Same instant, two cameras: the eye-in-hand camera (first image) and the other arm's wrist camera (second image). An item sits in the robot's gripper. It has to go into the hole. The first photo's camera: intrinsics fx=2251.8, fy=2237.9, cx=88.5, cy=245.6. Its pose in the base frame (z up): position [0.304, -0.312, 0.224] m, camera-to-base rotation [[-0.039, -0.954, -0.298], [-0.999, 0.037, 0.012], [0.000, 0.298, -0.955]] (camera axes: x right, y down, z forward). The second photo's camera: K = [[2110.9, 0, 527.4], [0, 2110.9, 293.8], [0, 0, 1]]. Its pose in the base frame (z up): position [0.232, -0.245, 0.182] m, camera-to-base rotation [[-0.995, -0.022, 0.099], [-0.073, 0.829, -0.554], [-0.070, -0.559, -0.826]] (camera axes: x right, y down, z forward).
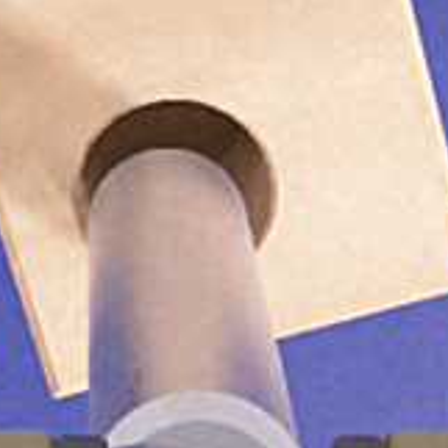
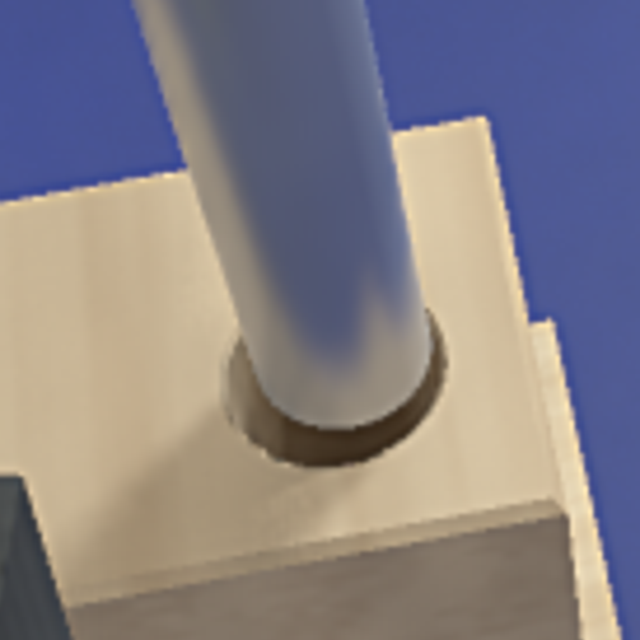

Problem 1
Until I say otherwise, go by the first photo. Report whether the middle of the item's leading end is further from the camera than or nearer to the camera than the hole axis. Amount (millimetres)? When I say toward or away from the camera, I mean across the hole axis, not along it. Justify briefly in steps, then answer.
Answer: The first photo: leading end at [166, 220], hole at [175, 194]
The second photo: leading end at [345, 360], hole at [332, 369]
Let g be the gap along the axis, d the offset away from the first photo's camera, and s the offset to the right in the first photo
s ≈ -0.8 mm
In the first photo it looks 1.7 mm out along the axis: 0.28 g + 0.96 d + 0.01 s = 1.7
In the second photo it looks 0.3 mm out along the axis: 0.55 g - 0.22 d + 0.81 s = 0.3
Solving: g = 2.2 mm, d = 1.1 mm
So: 1.1 mm further
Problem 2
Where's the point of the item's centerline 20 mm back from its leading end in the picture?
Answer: [176, 310]
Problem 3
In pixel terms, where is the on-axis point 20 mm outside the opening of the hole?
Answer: [186, 280]
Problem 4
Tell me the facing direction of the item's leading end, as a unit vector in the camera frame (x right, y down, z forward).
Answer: [0.00, -0.30, 0.95]
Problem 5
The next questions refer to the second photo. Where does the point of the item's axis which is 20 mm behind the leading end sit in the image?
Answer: [295, 171]
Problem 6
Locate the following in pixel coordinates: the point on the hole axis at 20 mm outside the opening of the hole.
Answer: [281, 183]
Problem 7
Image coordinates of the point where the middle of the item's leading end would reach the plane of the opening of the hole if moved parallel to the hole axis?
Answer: [350, 378]
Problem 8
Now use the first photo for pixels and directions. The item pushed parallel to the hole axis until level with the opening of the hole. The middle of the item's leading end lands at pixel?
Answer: [165, 211]
